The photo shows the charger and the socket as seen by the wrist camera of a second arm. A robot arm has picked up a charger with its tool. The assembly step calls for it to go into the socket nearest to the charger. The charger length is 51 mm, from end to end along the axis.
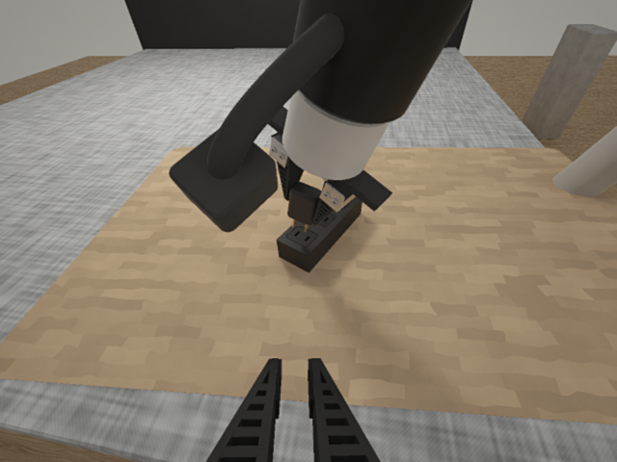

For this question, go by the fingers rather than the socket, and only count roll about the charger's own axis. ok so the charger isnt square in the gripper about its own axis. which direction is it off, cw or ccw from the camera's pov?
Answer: ccw
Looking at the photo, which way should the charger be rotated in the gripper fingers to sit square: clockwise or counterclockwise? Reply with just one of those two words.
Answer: clockwise
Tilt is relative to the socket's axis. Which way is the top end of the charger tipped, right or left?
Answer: It's tipped right.
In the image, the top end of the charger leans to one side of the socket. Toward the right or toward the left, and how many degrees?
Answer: Toward the right, 10°
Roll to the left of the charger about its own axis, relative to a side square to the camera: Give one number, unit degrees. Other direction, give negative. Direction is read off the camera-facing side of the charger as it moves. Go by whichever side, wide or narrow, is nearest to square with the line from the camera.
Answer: 15
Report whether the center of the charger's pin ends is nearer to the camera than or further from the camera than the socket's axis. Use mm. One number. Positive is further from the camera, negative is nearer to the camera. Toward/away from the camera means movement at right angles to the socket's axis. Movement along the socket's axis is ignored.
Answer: -2.1
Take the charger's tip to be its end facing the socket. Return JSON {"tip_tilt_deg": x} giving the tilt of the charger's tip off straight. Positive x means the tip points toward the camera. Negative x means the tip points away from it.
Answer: {"tip_tilt_deg": -10}
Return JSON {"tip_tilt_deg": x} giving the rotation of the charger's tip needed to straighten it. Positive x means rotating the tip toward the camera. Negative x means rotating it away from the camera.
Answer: {"tip_tilt_deg": 10}
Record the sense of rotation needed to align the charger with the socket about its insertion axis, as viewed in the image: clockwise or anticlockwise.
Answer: clockwise
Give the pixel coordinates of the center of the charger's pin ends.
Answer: [299, 227]
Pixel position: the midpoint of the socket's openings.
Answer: [302, 236]
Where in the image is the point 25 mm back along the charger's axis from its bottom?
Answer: [303, 210]
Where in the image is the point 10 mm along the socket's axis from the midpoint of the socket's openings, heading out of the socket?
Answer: [301, 228]
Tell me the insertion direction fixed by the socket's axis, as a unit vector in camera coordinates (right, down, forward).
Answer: [0.04, 0.73, 0.68]
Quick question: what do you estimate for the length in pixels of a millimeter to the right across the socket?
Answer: 1.0
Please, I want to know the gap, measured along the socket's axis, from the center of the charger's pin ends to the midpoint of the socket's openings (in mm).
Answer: 13.7
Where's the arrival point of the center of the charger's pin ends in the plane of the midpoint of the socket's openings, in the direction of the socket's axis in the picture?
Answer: [300, 237]
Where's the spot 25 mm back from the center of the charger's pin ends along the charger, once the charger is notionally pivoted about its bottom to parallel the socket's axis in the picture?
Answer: [298, 207]
